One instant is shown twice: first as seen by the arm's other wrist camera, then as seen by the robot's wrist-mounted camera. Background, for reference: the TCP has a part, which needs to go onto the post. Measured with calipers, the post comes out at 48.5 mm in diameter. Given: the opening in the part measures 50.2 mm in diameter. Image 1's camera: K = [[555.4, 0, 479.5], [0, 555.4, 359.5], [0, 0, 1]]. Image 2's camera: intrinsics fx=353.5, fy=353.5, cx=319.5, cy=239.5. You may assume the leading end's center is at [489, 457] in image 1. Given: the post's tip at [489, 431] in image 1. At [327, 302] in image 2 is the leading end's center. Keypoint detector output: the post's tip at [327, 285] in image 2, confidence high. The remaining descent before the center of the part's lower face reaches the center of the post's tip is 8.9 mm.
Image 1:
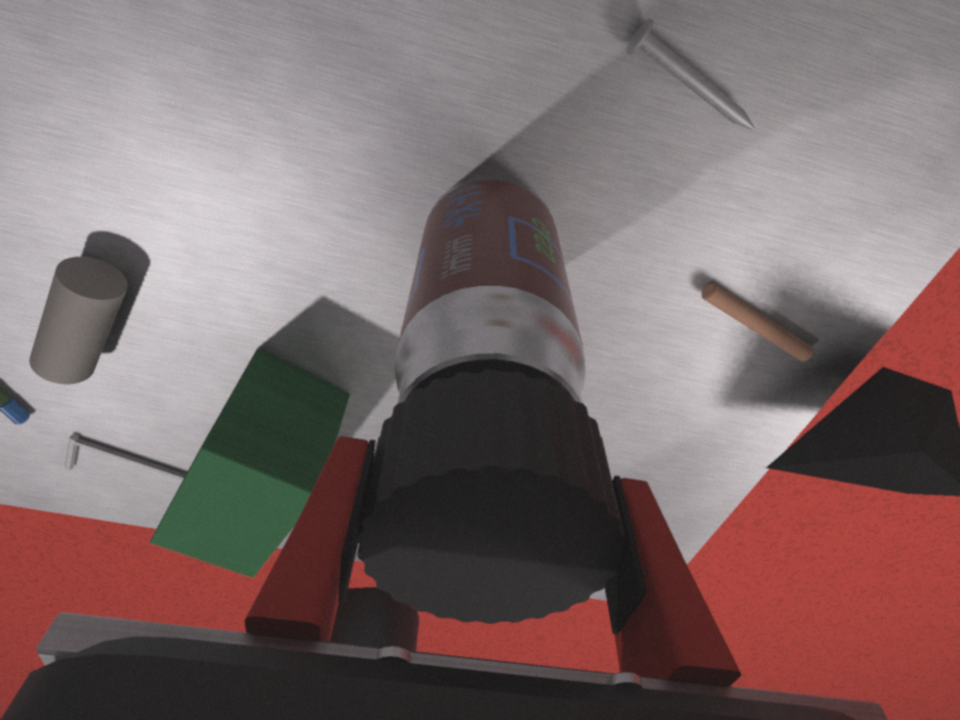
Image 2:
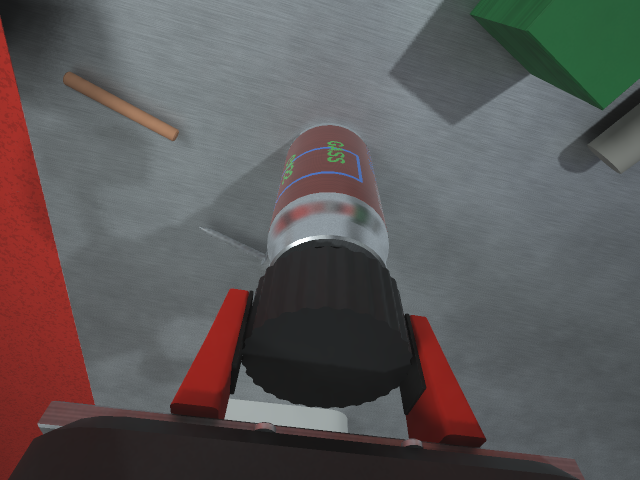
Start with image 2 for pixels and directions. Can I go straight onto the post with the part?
Yes. It's lined up and straight, so push it straight on.
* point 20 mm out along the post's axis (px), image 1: [489, 494]
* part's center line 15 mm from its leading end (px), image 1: [490, 508]
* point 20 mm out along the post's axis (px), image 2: [327, 325]
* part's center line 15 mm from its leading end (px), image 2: [326, 334]
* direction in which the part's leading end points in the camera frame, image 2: [0.03, -0.60, 0.80]
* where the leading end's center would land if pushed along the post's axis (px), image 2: [327, 285]
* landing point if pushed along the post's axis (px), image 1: [489, 431]
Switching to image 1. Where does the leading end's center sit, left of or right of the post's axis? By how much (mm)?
0 mm
